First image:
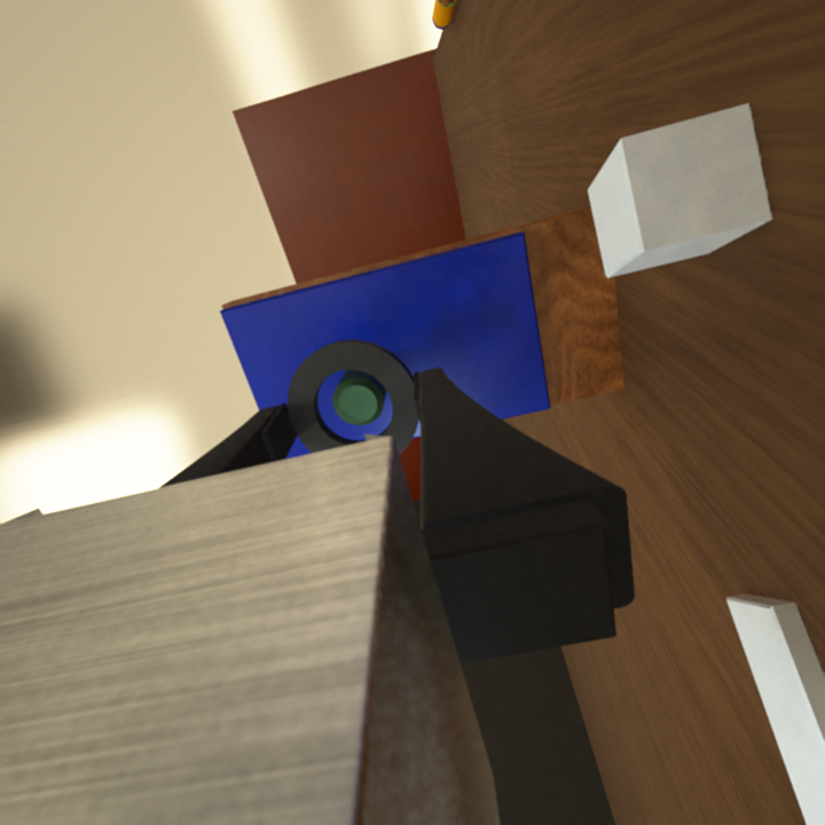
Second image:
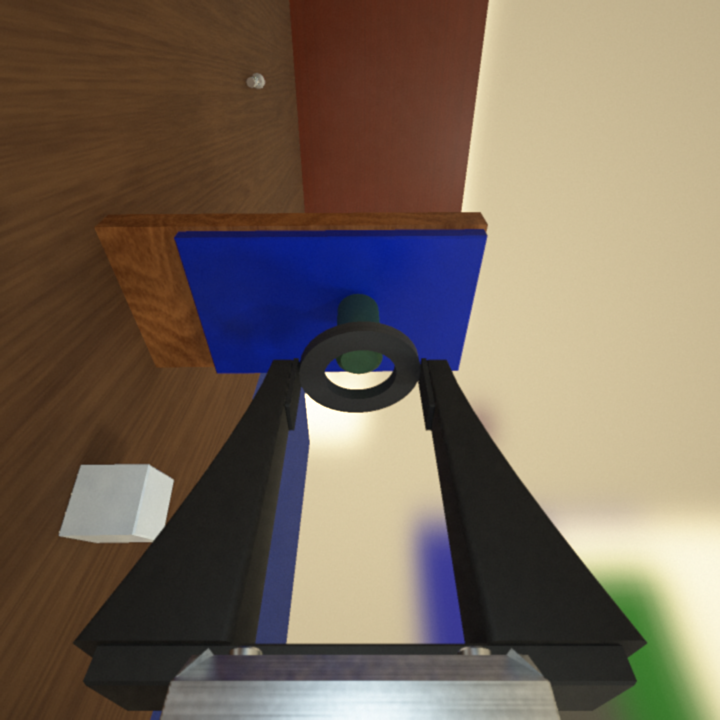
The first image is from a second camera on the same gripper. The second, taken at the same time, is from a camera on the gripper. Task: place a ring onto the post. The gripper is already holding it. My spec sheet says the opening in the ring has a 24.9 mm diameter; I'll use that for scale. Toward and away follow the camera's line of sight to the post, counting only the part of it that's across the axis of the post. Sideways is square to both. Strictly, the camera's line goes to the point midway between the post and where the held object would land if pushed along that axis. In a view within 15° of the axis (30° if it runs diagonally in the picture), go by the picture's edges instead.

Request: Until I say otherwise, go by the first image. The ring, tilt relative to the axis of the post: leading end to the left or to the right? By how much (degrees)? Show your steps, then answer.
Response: Leading end at [355, 404]
10 mm back along its center line: [349, 414]
If it were straight, that would be at [351, 416]
The difference has a component of 2.8 px to the left
At about 3.35 px/mm, that's 2.8 / 3.35 = 0.8 mm
Its rear end leans asin(0.8 / 10) = 5° that way, so its leading end points to the right
Final answer: right, 5°
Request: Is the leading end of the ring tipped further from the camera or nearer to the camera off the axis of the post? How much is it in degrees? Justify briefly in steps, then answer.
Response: If it were straight, the ring would be seen about 22° from end-on
It's seen about 21° from end-on
Its rear end leans 22 - 21 = 1° nearer to the camera, so its leading end points further from the camera
Final answer: further, 1°
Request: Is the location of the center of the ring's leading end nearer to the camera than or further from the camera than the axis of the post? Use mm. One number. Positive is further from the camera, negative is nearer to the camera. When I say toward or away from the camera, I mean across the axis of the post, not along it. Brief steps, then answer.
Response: The first image: leading end at [355, 404], post at [357, 404]
The second image: leading end at [359, 366], post at [359, 360]
Let g be the gap along the axis, d the offset away from the first image's camera, and s the offset to the right in the first image
s ≈ -0.4 mm
In the first image it looks 0.2 mm out along the axis: 0.38 g + 0.92 d = 0.2
In the second image it looks 1.9 mm out along the axis: 0.66 g - 0.6 d - 0.44 s = 1.9
Solving: g = 2.0 mm, d = -0.6 mm
Final answer: -0.6
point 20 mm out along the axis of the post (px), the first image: [348, 429]
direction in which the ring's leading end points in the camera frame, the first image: [0.09, -0.32, 0.94]
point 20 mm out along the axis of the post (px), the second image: [360, 402]
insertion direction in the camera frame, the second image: [-0.02, -0.66, 0.75]
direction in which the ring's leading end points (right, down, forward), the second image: [-0.07, -0.71, 0.70]
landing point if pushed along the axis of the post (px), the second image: [359, 362]
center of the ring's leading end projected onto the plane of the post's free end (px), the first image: [356, 402]
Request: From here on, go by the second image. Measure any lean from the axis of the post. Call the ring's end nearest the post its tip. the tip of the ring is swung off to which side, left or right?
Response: left
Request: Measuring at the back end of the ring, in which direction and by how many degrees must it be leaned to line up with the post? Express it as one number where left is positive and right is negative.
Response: +3°
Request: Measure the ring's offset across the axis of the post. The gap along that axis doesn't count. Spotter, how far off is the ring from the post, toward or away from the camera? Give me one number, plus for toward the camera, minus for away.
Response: -0.7 mm
